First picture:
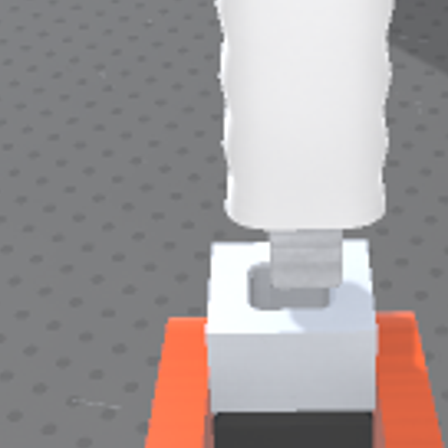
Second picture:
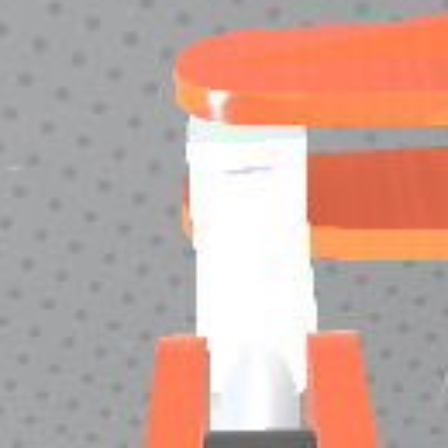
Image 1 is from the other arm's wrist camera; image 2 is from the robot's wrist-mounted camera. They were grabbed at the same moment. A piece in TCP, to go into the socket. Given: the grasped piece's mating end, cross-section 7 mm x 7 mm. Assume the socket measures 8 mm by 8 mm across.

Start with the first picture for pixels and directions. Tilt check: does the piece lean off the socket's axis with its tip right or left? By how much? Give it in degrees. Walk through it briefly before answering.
Tip at (305, 269)
20 mm back along its center line: (304, 83)
If it were straight, that would be at (303, 83)
The difference has a component of 1.5 px right
At about 11.2 px/mm, that's 1.5 / 11.2 = 0.1 mm
Its back end leans asin(0.1 / 20) = 0° that way
Answer: 0°
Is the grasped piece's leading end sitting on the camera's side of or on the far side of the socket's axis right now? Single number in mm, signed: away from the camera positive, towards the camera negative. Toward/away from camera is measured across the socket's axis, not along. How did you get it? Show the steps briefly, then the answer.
The first picture: tip at (305, 269), socket at (290, 284)
The second picture: tip at (252, 192), socket at (248, 195)
Let g be the gap along the axis, d the offset away from the first picture's camera, and s the offset to the right in the first picture
s ≈ 1.5 mm
In the first picture it looks 1.5 mm out along the axis: 0.83 g + 0.56 d = 1.5
In the second picture it looks 0.5 mm across the axis (right is positive): -1.0 d + 0.01 s = 0.5
Solving: g = 2.1 mm, d = -0.5 mm
Answer: -0.5
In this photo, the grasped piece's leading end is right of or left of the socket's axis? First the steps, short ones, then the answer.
Tip at (305, 269), socket at (290, 284)
Gap along the axis ≈ 2.1 mm
Pushed straight in, it lands at (305, 287)
Its miss has a component of 15.4 px right
Scale that way ≈ 9.98 px/mm
Offset = 15.4 / 9.98 = 1.5 mm
Answer: right
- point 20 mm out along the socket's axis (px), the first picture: (286, 103)
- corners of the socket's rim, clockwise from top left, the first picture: (251, 264), (328, 262), (331, 306), (250, 308)
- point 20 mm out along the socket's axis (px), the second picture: (251, 269)
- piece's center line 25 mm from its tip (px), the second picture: (255, 288)
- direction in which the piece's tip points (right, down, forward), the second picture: [0.01, -0.55, 0.83]
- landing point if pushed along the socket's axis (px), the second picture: (251, 185)
